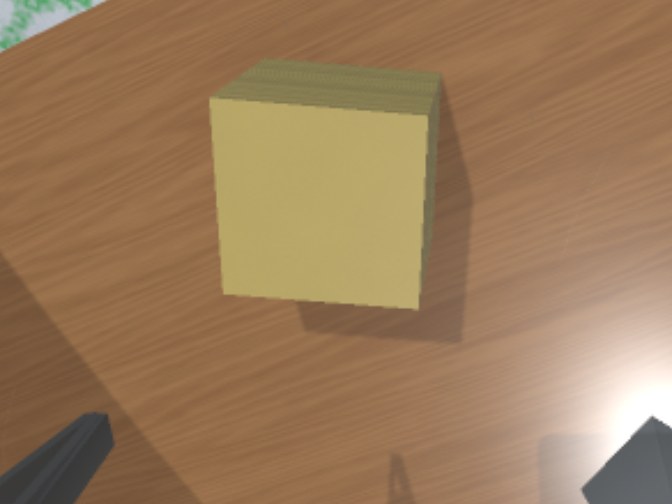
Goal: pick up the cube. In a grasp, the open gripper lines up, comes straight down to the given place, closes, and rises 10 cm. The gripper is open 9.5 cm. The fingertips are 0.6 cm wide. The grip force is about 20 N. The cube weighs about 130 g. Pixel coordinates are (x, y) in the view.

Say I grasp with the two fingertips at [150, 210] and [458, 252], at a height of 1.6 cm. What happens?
It's held firmly, and lifts cleanly.
